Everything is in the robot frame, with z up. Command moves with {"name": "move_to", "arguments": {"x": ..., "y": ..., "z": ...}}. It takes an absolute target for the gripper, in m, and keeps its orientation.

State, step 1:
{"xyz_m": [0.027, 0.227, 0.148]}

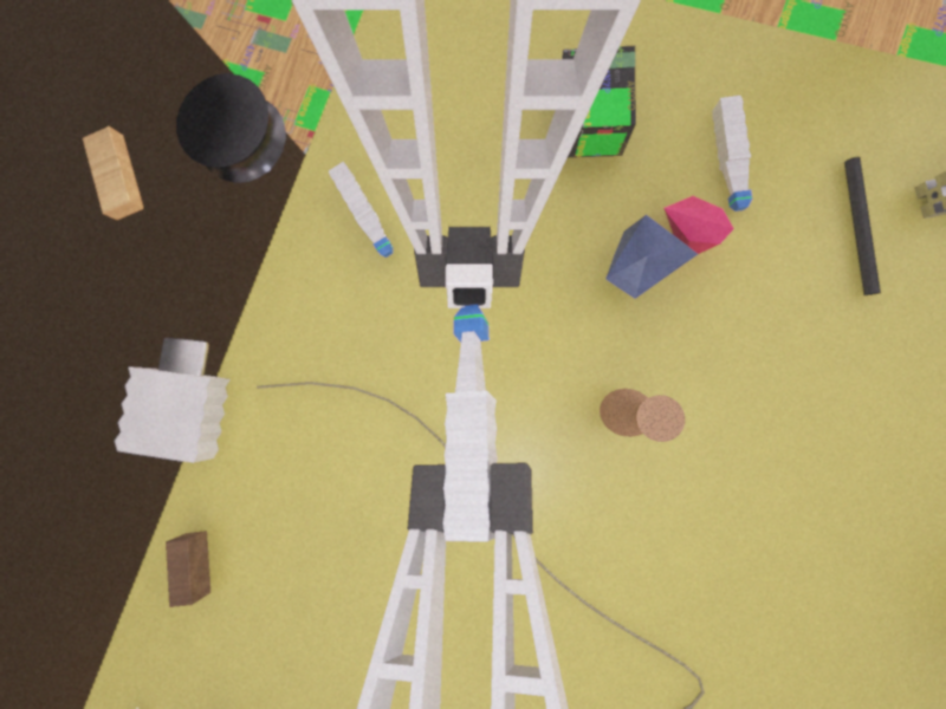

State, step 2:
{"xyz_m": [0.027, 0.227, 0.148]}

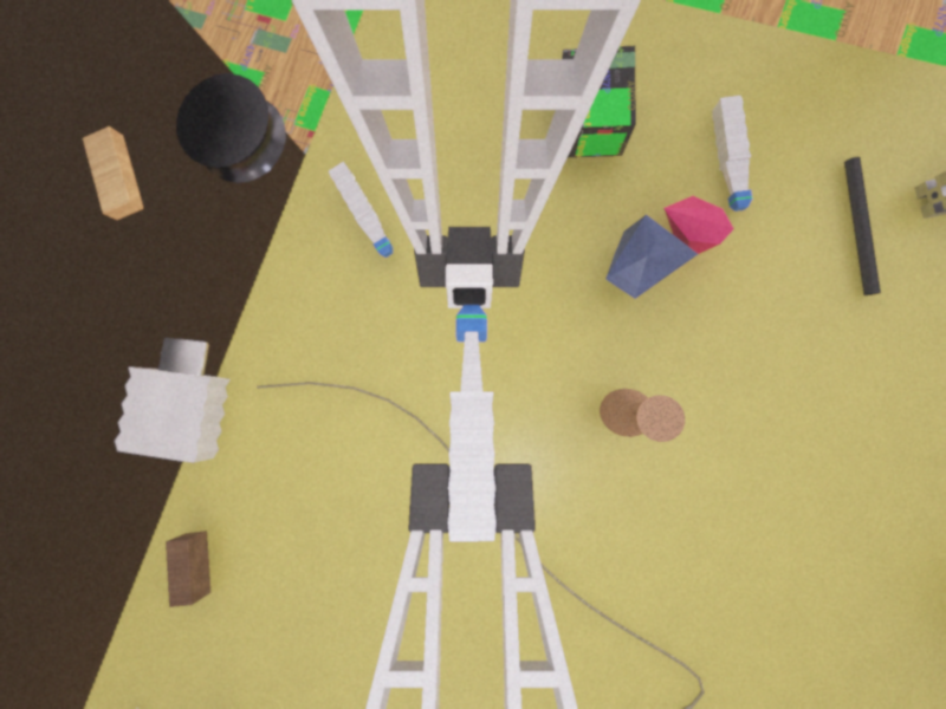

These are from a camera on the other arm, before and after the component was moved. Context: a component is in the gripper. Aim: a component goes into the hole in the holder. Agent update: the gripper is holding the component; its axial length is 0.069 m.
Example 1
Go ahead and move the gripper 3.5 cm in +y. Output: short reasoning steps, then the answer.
Now at [0.027, 0.227, 0.148]
Move by [0.000, 0.035, 0.000]
x: 0.027 + 0.000 = 0.027
y: 0.227 + 0.035 = 0.262
z: 0.148 + 0.000 = 0.148
Answer: {"name": "move_to", "arguments": {"x": 0.027, "y": 0.262, "z": 0.148}}
